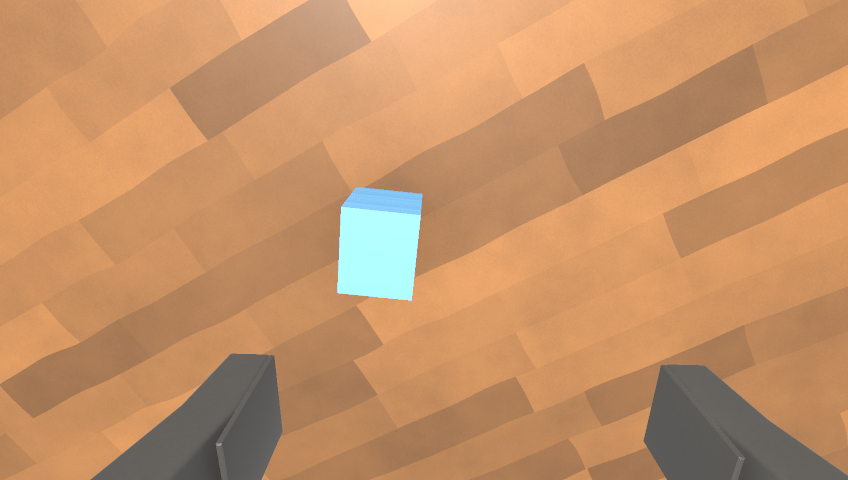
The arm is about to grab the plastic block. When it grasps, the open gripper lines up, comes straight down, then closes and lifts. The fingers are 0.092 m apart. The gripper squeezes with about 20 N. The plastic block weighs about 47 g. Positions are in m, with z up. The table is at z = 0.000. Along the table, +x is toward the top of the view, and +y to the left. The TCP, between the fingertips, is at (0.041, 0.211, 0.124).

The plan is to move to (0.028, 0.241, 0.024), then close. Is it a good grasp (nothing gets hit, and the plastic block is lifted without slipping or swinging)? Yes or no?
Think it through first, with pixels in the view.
Open fingertips: (289, 277) and (482, 281)
Their height above the table: 0.024 m
Way in: clear.
The fingers overlap it by 0.016 m from their tips.
Width at the pads: 0.033 m
Once gripped, the pads press on it head-on.
Weight: about 47 g
Center of mass: (382, 240), 0.016 m horizontally from the middle of where it's gripped
The pads can hold that.
Answer: Yes
